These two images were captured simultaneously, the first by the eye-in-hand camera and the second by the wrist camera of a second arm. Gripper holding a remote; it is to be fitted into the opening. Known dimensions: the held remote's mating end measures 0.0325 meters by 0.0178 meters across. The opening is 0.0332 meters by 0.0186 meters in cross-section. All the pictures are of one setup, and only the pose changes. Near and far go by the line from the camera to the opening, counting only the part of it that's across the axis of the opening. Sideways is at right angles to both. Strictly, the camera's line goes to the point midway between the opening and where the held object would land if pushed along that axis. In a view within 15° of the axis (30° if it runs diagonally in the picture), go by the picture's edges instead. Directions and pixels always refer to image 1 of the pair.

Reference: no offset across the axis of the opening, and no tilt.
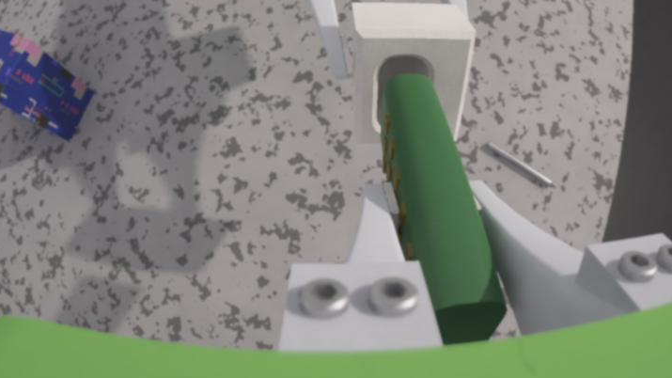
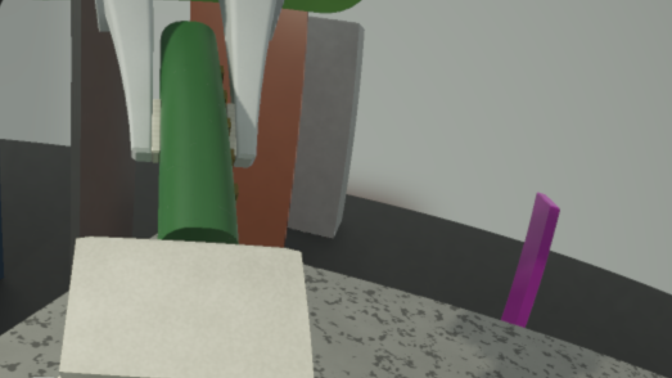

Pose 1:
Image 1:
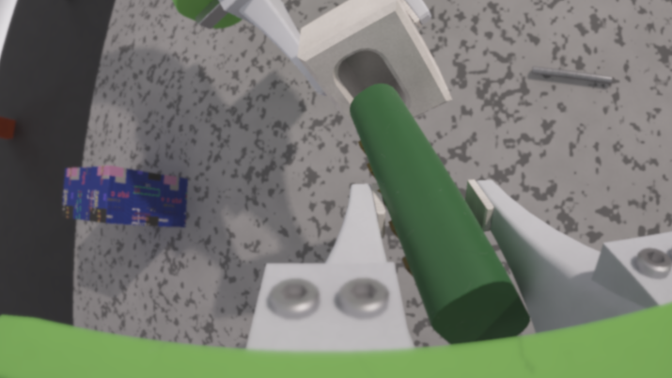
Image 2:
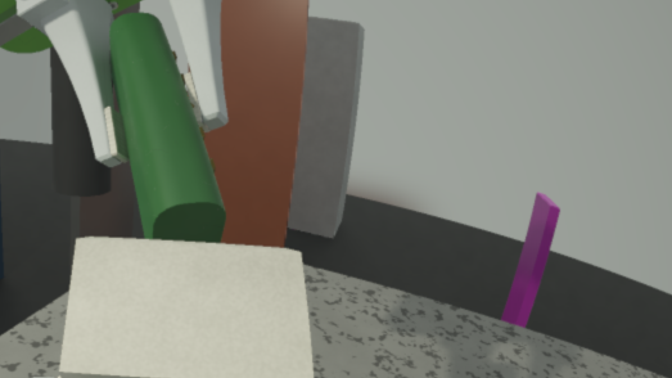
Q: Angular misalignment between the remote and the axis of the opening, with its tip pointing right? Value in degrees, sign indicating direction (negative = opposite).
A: -9.7
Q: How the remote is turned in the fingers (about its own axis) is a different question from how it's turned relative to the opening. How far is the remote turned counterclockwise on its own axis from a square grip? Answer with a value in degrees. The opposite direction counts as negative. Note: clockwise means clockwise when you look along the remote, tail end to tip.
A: 32.0
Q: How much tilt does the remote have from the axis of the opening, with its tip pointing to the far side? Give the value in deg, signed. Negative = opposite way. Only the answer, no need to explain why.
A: 4.2
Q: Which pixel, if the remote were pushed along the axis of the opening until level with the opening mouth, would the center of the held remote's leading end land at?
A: (381, 93)

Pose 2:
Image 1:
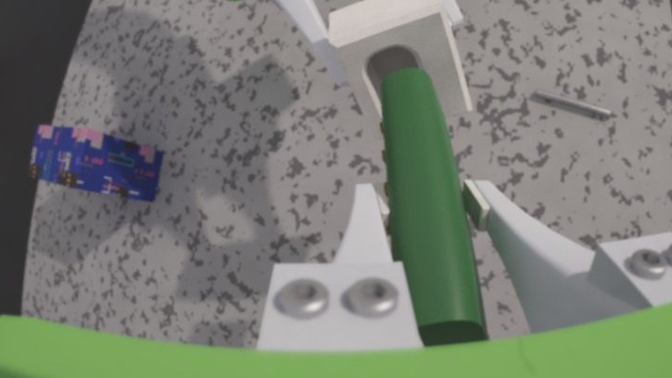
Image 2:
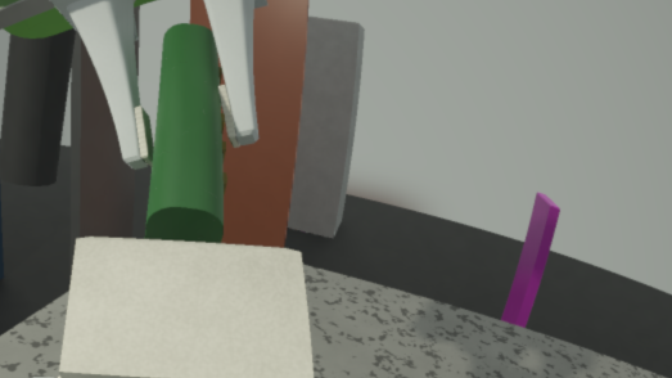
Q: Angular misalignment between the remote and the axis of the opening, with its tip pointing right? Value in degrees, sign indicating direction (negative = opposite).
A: 2.7
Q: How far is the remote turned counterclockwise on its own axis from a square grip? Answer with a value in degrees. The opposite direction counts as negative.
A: 23.5
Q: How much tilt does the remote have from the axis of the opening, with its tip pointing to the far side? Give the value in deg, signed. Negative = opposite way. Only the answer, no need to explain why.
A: -3.3
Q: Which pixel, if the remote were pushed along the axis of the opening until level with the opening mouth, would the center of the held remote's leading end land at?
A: (408, 84)

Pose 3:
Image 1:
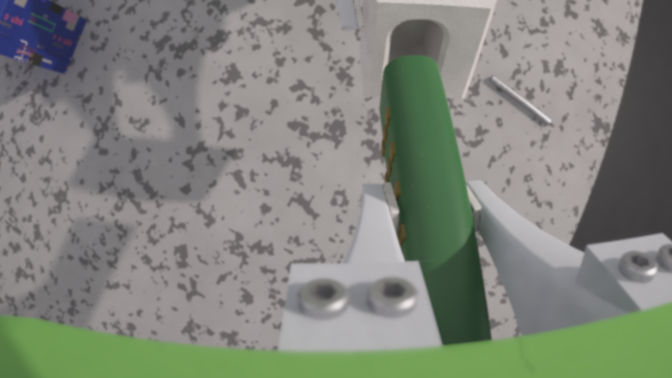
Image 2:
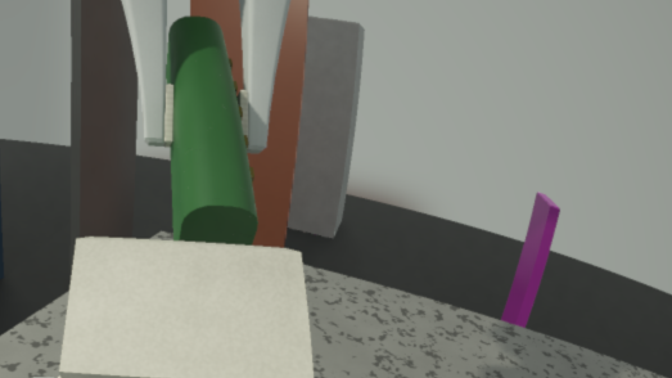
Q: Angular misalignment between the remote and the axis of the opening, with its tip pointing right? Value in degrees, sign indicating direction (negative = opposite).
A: -1.0
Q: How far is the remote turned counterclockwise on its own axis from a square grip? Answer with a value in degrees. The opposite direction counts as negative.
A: 0.0
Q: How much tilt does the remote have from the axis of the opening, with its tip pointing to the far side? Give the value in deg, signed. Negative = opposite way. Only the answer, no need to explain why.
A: -1.8
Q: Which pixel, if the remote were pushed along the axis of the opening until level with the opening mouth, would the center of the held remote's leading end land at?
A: (402, 58)

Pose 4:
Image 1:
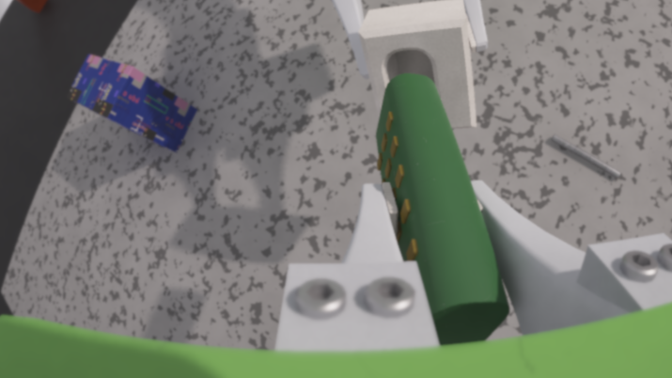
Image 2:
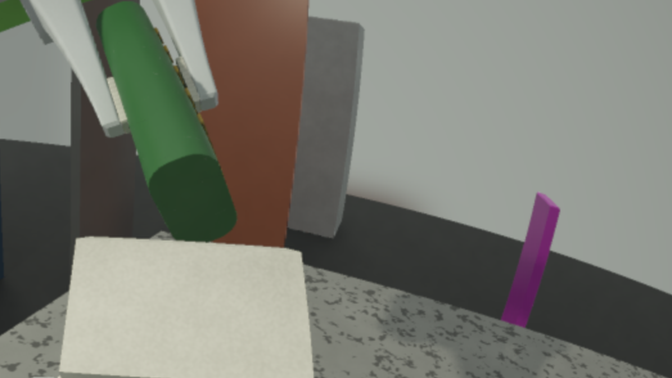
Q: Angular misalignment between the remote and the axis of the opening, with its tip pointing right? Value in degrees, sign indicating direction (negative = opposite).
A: -13.7
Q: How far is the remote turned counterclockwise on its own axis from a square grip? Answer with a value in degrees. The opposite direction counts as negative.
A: -7.3
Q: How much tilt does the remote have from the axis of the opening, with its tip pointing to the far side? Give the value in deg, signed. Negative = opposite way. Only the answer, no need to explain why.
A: -0.6
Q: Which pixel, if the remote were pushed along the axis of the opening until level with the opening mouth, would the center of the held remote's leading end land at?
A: (411, 78)

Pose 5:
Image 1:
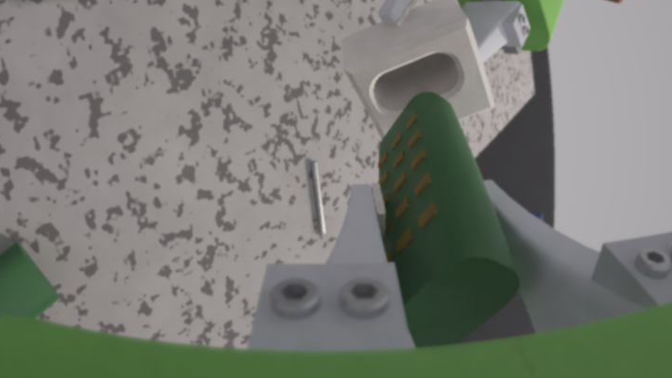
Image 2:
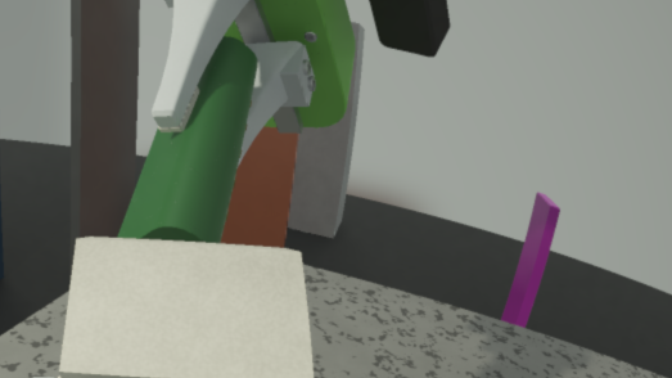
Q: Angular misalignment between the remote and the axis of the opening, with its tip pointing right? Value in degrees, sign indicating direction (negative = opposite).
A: 1.3
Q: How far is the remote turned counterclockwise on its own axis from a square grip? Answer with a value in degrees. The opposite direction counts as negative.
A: -31.2
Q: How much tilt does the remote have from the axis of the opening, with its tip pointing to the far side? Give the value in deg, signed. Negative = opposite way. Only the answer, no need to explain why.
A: 13.0
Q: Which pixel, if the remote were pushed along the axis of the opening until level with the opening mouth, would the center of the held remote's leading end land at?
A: (409, 107)
